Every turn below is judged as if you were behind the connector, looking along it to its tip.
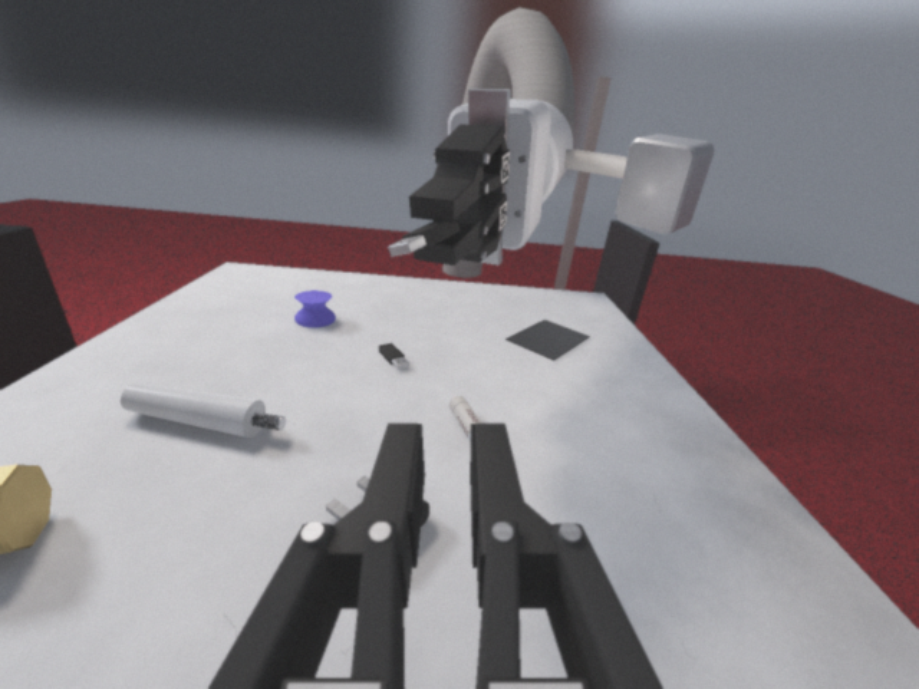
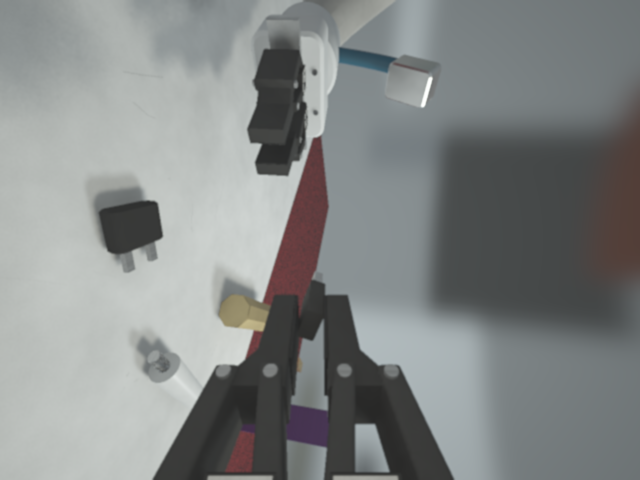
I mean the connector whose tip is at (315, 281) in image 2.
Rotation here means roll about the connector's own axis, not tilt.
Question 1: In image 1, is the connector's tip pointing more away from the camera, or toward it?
Toward

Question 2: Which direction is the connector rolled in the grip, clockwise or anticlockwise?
Clockwise

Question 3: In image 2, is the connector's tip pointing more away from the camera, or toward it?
Away
